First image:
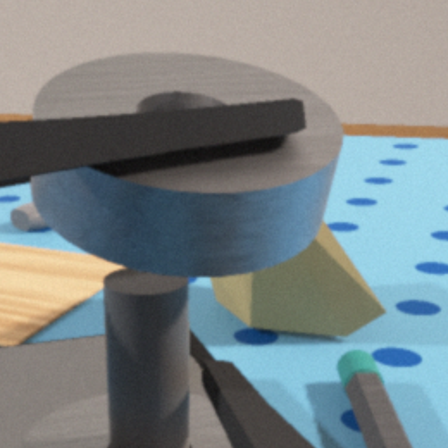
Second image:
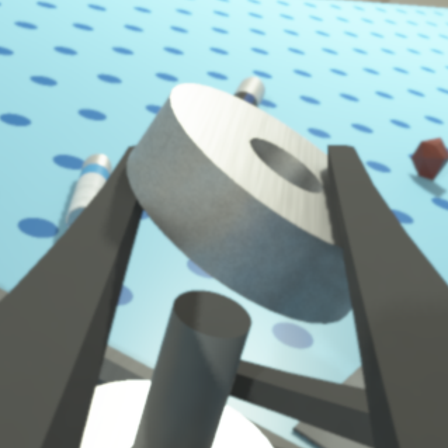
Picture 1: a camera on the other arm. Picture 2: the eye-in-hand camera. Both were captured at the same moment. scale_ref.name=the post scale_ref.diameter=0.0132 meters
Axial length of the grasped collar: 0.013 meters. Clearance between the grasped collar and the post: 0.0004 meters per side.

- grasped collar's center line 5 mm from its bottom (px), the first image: (178, 163)
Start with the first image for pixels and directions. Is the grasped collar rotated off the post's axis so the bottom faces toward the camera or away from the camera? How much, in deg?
away, 16.4°
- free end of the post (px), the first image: (145, 279)
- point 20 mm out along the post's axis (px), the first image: (142, 151)
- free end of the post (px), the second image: (212, 313)
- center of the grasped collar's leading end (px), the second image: (240, 228)
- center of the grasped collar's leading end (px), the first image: (174, 193)
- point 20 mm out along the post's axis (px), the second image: (246, 202)
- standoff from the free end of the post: 13.4 mm
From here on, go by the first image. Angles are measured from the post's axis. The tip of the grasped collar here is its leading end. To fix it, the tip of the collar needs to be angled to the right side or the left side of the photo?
It needs to be angled to the right side.
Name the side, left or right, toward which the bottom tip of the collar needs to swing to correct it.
right
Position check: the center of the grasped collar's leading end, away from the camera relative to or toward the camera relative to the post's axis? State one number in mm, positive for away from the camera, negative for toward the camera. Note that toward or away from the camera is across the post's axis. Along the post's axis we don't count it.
0.8
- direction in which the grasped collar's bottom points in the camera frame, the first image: [-0.02, 0.80, 0.60]
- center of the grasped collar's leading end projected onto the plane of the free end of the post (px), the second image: (219, 299)
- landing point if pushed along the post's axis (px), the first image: (175, 277)
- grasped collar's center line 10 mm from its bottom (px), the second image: (275, 180)
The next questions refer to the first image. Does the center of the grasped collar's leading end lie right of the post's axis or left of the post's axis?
right
